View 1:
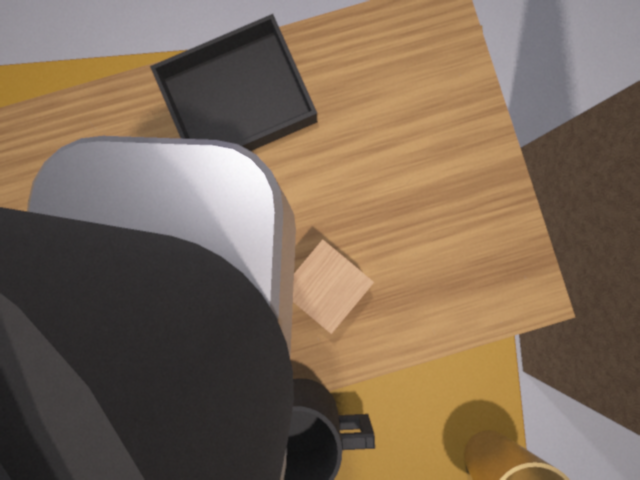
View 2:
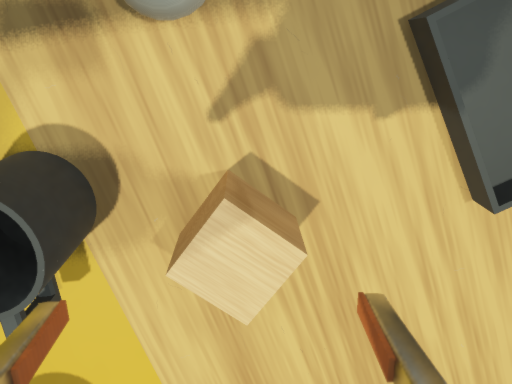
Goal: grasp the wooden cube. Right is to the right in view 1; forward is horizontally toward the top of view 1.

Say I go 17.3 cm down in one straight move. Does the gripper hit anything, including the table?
Yes.
